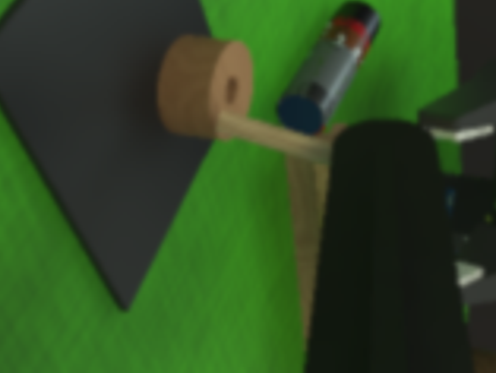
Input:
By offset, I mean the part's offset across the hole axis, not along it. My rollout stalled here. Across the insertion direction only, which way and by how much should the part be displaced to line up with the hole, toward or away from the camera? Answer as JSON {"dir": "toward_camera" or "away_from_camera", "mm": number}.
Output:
{"dir": "away_from_camera", "mm": 6.2}
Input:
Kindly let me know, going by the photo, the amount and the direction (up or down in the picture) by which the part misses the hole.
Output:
Down, 6.1 mm
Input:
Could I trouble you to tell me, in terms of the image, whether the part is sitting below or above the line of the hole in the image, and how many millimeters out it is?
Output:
Below, 6.1 mm
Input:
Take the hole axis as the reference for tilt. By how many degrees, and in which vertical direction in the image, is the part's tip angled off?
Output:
10° up
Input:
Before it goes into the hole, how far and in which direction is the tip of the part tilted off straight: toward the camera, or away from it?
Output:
19° toward the camera
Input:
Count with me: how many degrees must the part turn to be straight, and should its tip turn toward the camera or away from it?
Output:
19 degrees, away from the camera.
